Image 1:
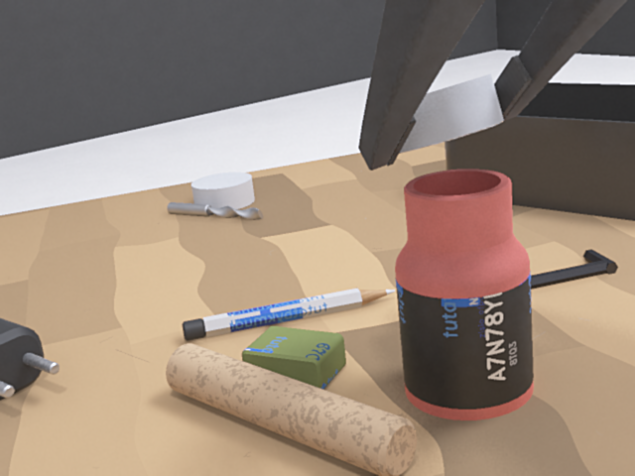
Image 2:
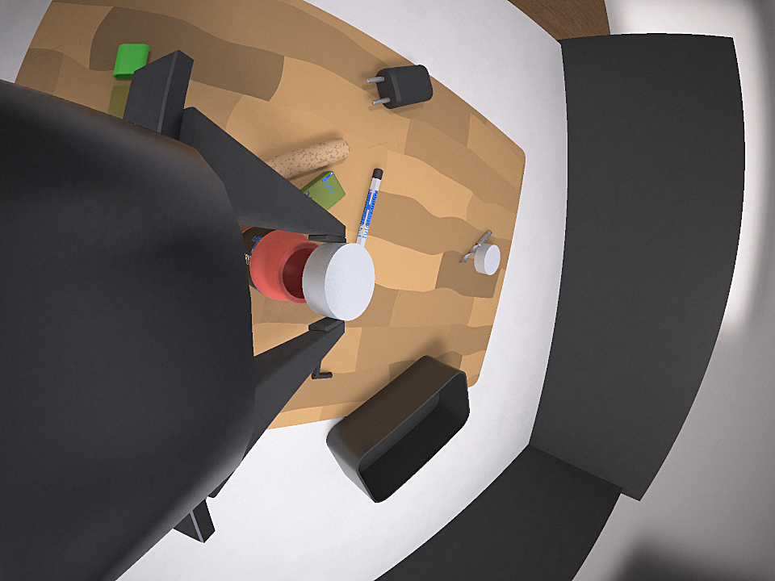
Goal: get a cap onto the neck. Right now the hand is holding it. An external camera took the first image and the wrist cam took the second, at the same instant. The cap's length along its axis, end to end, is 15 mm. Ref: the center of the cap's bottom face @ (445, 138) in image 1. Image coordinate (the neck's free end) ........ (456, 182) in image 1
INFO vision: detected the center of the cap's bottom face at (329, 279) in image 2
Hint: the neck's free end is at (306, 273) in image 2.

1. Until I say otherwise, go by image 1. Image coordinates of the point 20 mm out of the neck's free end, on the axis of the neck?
(453, 120)

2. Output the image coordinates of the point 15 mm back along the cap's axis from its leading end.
(432, 92)

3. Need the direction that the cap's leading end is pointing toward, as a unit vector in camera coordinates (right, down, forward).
[0.29, 0.95, 0.12]

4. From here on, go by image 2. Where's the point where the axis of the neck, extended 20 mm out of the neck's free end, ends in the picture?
(325, 281)

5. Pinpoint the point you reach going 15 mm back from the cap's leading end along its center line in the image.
(351, 282)

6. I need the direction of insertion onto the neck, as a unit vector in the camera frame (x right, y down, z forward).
[-0.65, -0.22, 0.72]

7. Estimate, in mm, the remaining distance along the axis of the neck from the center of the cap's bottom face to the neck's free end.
13 mm

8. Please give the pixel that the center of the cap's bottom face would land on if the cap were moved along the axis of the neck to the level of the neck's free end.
(316, 274)

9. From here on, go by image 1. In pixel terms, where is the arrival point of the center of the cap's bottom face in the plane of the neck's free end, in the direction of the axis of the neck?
(447, 178)

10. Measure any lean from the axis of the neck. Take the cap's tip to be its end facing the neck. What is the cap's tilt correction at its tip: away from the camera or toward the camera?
The tip needs 10° away from the camera.

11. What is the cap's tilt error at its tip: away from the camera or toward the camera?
The tip is off by 10° toward the camera.

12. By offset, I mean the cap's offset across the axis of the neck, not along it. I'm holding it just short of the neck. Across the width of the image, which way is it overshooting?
To the left.

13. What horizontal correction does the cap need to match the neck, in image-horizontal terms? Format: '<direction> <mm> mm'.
right 3 mm

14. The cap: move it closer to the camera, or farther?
Closer

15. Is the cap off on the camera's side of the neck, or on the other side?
the other side

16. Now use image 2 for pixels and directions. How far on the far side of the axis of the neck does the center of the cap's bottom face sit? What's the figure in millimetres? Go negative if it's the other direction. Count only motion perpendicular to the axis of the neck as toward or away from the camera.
6

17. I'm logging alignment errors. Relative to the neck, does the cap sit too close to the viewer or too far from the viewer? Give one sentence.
It sits too far from the viewer.
